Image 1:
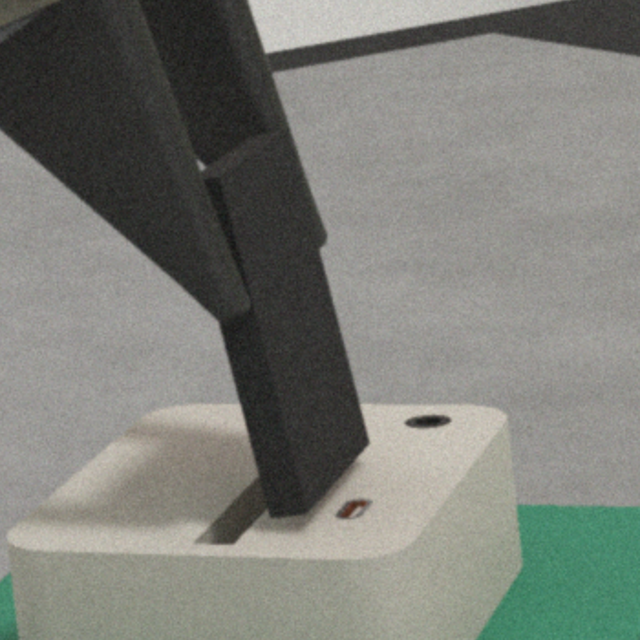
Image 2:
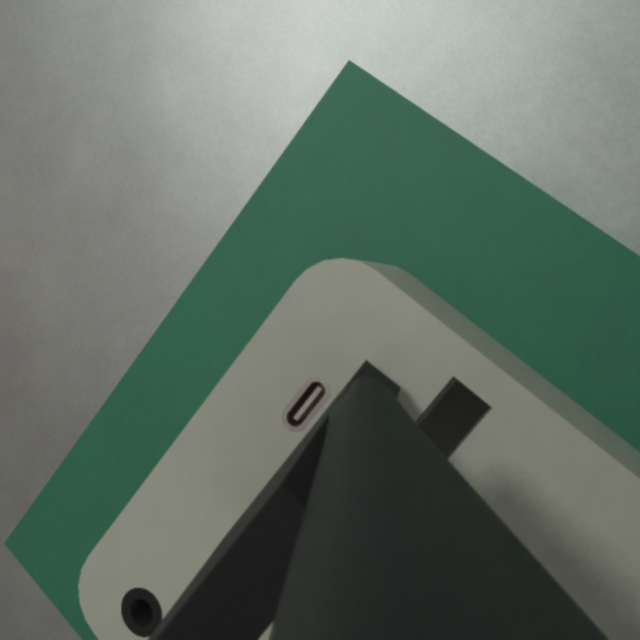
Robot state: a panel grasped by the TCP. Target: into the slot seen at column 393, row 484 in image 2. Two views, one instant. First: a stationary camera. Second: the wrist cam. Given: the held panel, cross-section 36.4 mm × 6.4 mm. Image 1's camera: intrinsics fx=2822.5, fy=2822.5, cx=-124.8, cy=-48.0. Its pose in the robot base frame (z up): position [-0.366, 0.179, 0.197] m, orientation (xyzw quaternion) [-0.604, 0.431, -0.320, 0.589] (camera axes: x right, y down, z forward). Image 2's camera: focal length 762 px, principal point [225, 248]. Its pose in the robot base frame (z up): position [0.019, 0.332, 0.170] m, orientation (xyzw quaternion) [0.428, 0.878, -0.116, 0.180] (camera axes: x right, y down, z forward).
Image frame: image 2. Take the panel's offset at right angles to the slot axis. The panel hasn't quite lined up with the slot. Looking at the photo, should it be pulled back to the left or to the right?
It should be pulled back to the right.

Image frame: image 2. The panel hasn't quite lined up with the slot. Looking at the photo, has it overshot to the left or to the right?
It has overshot to the left.

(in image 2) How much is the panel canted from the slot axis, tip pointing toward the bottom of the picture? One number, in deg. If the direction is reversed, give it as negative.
-5.5

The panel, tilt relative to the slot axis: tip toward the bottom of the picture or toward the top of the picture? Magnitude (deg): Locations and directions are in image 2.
5.5 degrees up

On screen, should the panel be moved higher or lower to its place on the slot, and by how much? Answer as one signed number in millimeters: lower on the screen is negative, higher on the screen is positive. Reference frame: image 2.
-2.6 mm

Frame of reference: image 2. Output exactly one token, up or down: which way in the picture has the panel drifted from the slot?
up

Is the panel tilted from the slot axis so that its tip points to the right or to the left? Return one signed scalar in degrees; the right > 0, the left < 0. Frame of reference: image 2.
-6.9

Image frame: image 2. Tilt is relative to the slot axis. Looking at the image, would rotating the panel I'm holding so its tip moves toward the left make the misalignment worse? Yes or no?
Yes
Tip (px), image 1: [322, 480]
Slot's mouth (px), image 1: [248, 506]
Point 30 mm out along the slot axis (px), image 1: [228, 327]
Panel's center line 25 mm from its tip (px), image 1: [283, 332]
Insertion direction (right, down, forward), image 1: [0.12, 0.99, 0.10]
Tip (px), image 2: [310, 463]
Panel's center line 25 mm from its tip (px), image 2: [270, 527]
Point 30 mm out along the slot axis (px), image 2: [337, 545]
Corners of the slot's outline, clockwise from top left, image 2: [453, 375], [492, 407], [337, 587], [304, 554]
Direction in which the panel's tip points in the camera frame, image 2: [0.30, -0.04, 0.95]
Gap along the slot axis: 2.8 mm
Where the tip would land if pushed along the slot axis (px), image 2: [316, 459]
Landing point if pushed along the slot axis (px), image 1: [323, 497]

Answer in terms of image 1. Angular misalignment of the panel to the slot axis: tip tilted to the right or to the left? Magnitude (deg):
8.4 degrees right

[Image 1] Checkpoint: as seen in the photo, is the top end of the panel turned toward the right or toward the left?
left
